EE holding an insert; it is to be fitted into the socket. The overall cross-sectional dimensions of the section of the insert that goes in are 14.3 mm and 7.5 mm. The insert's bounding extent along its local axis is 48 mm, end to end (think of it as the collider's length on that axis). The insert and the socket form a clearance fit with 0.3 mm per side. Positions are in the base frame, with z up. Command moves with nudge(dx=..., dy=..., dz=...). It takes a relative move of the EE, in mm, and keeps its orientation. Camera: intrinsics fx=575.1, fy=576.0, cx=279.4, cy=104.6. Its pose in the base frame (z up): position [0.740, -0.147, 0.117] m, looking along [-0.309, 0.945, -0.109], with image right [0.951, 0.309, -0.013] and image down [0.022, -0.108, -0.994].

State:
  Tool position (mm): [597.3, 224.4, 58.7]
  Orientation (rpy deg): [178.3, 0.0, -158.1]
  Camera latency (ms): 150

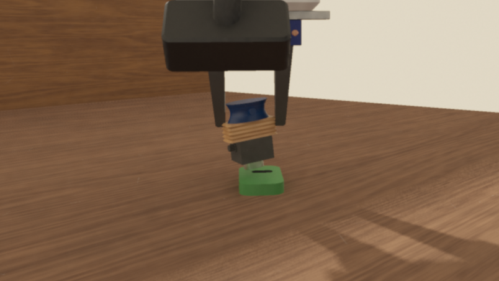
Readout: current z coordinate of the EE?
58.7
